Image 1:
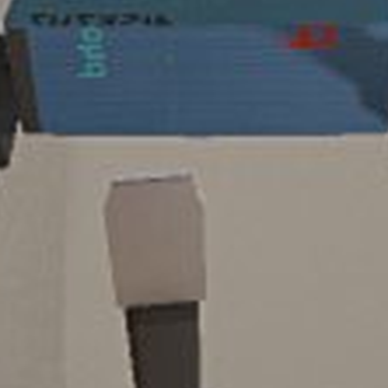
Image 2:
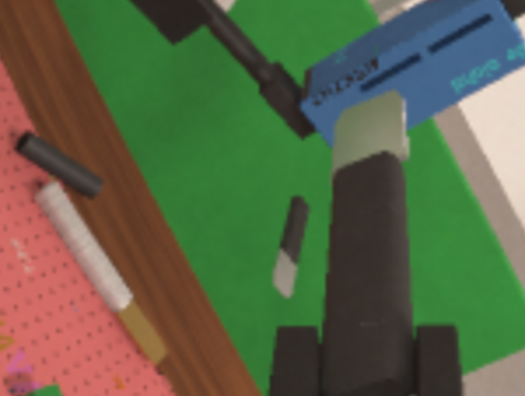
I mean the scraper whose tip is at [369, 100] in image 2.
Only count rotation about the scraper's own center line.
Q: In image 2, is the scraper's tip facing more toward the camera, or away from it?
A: Away

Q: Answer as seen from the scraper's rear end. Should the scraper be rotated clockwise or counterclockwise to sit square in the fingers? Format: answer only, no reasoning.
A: Clockwise

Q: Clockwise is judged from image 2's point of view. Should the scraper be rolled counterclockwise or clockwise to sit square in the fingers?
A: Clockwise

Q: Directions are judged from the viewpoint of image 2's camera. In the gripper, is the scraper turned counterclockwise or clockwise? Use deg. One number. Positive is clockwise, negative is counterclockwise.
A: -23

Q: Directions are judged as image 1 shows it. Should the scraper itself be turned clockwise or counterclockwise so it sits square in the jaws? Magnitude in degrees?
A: 23 degrees counterclockwise
